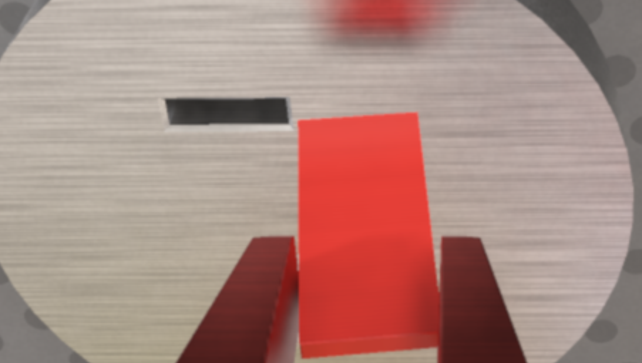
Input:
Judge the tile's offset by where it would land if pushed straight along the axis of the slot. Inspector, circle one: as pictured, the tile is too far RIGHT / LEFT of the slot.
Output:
Right
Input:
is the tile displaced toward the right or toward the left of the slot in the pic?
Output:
toward the right
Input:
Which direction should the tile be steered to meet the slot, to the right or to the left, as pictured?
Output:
It should be steered to the left.
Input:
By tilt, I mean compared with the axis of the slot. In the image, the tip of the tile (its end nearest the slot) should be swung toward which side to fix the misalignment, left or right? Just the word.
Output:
right
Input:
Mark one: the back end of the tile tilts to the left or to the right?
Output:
right
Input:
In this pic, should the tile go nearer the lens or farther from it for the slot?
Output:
Farther
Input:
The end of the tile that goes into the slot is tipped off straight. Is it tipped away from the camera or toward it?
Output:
toward
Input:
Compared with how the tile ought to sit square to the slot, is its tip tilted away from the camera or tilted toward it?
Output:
Toward it
